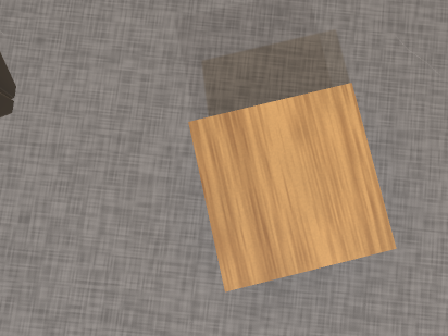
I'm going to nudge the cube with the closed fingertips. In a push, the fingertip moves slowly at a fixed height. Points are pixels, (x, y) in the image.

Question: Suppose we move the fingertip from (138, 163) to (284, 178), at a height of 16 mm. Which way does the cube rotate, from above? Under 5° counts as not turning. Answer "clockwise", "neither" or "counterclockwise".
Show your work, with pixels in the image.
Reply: In the image, it goes mostly right.
The center of mass is at (290, 189).
The push's line passes above the center of mass.
Pushing right, above the center of mass, turns it clockwise.
Answer: clockwise
